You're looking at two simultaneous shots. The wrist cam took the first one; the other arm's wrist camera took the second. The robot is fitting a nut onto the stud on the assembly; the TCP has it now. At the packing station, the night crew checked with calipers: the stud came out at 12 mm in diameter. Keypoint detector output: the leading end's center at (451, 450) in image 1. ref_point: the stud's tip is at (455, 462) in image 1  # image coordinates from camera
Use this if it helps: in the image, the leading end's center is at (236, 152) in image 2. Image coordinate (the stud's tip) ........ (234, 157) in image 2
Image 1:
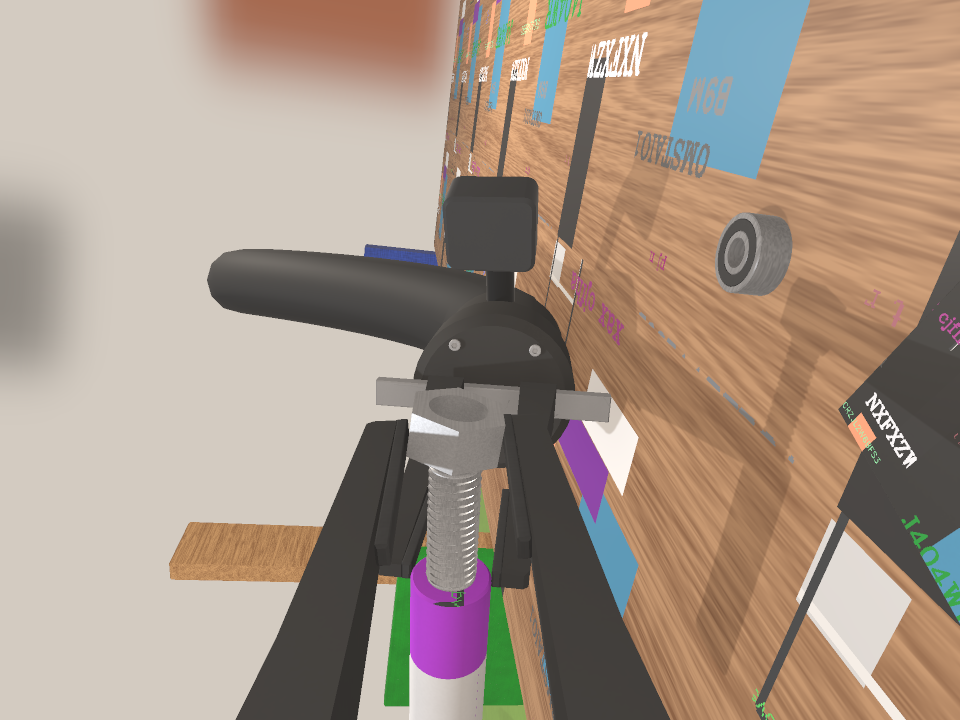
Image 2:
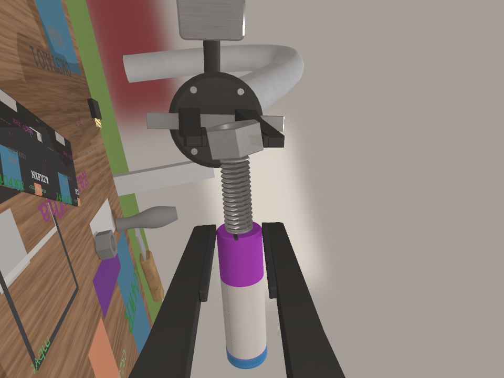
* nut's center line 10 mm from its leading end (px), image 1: (458, 408)
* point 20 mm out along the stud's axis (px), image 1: (458, 377)
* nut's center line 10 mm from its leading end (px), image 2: (232, 126)
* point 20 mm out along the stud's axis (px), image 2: (231, 104)
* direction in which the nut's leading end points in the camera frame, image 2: [0.16, 0.93, 0.33]
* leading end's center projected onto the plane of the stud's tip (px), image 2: (237, 157)
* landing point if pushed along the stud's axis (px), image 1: (451, 459)
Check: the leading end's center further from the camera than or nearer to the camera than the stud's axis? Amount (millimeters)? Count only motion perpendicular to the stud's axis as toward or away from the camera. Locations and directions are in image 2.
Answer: nearer, 1.2 mm
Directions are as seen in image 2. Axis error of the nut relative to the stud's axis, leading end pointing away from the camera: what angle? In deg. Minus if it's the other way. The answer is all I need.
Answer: 1
